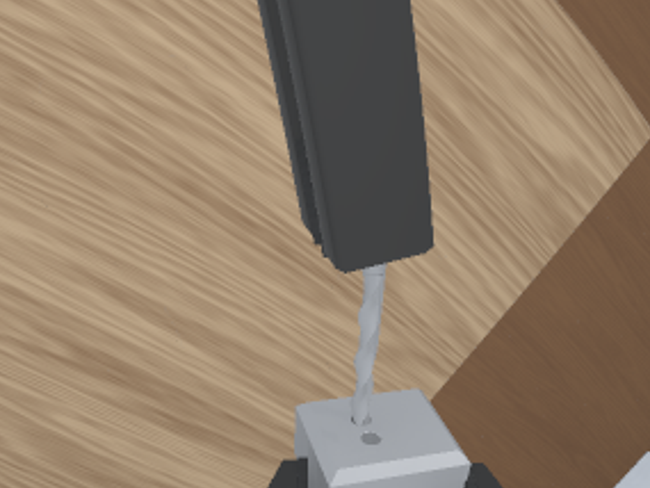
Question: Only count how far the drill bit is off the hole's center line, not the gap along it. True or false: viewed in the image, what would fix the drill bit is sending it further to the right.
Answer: True
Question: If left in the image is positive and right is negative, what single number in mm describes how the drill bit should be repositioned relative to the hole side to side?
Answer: -3.1 mm
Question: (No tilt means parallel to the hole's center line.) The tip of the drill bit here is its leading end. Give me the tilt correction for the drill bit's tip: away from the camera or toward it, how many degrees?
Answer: Away from the camera, 3°
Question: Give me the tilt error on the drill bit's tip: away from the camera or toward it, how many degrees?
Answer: Toward the camera, 3°
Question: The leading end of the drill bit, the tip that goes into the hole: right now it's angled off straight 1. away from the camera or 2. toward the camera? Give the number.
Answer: 2
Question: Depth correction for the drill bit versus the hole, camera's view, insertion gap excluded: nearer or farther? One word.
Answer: farther
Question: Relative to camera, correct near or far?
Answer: Far
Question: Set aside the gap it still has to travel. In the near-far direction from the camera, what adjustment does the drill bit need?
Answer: Move it farther from the camera.
